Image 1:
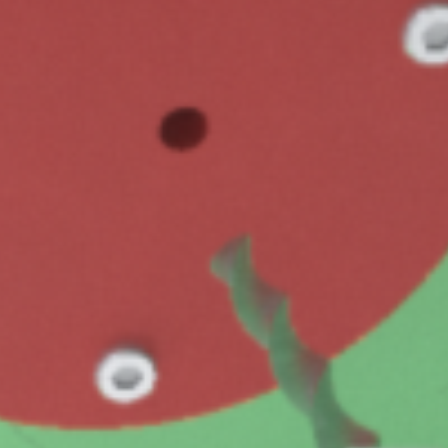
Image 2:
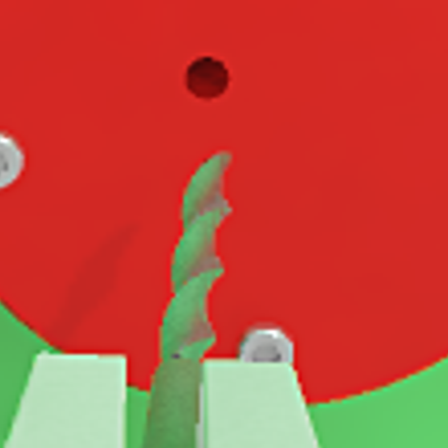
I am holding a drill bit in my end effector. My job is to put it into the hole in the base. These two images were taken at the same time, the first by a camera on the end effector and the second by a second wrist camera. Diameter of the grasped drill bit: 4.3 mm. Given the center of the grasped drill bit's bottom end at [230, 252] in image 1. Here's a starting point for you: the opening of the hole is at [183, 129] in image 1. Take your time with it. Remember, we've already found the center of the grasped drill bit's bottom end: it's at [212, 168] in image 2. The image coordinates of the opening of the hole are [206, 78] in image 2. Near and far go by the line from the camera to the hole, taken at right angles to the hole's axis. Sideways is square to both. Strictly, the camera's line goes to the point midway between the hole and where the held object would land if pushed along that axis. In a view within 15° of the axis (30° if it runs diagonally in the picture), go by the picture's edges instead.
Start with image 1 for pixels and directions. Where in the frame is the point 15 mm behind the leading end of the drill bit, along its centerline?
[284, 339]
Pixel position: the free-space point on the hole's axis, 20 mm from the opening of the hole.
[224, 234]
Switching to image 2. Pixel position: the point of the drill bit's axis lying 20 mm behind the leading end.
[197, 276]
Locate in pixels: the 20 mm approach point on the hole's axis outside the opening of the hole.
[211, 156]
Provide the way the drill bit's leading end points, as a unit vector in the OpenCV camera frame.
[0.10, -0.31, 0.94]
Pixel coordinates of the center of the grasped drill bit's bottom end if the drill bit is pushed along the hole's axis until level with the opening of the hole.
[206, 77]
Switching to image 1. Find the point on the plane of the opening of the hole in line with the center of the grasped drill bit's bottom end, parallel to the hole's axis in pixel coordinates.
[183, 129]
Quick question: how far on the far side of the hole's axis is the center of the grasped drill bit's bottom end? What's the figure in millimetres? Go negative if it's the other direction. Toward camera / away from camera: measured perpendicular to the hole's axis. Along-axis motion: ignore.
0.1
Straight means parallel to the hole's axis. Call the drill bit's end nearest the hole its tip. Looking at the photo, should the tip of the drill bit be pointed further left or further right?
It should be pointed further right.
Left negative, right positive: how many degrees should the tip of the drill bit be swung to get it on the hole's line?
5.4°
